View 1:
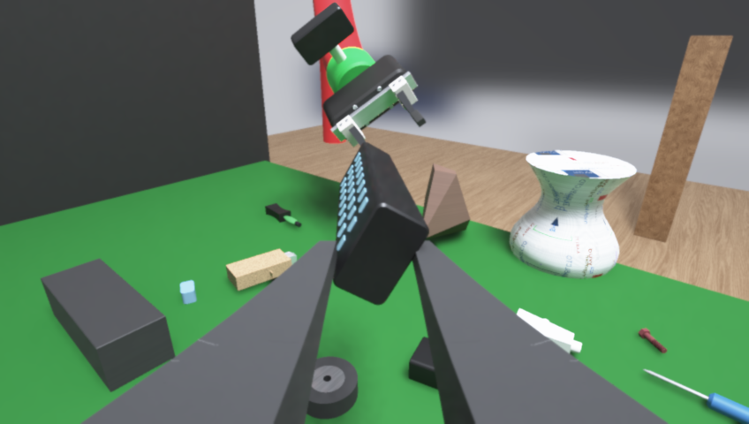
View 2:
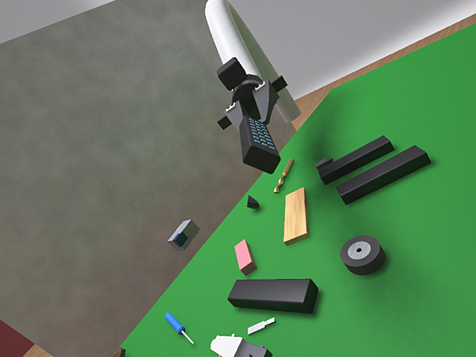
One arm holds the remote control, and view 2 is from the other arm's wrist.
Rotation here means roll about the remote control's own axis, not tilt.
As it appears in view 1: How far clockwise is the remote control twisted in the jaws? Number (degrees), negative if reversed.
+29.7
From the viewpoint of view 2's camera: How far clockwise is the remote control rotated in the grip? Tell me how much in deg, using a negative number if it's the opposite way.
-29.7
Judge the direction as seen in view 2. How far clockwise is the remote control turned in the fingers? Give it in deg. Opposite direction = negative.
-29.7
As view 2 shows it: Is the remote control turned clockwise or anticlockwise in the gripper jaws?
Anticlockwise
